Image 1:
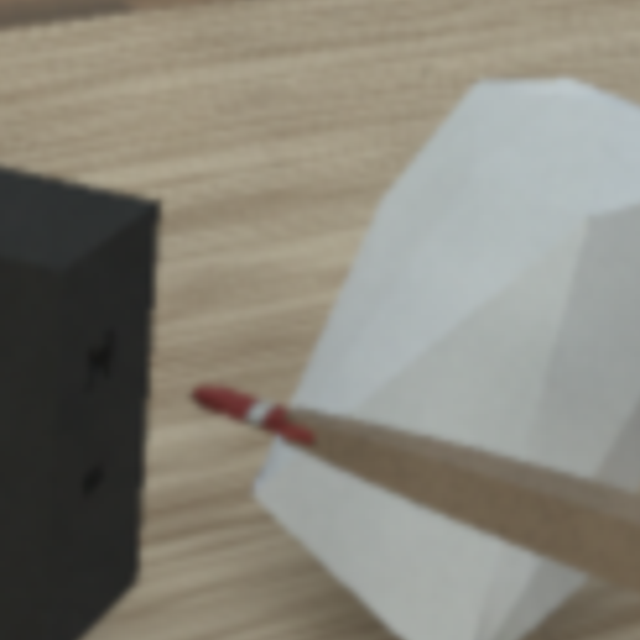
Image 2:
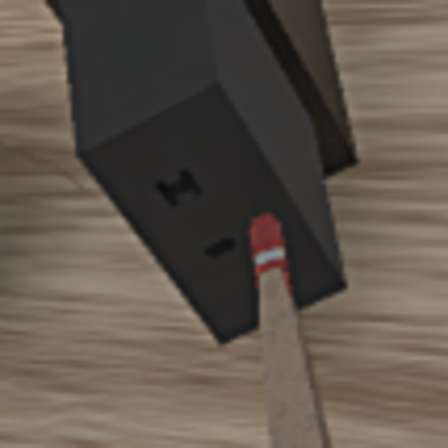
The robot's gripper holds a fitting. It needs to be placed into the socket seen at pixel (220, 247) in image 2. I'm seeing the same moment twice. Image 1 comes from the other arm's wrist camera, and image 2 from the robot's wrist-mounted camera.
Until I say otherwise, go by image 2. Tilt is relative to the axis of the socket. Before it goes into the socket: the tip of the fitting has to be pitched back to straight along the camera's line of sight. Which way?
Away from the lens
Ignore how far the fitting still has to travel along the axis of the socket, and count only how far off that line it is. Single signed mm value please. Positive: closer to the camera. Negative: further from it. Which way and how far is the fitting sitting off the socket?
8
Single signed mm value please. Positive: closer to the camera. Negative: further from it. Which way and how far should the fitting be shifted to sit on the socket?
-8
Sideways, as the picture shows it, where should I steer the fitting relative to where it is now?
Further left
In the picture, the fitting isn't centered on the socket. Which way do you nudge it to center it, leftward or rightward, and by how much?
Leftward, 6 mm
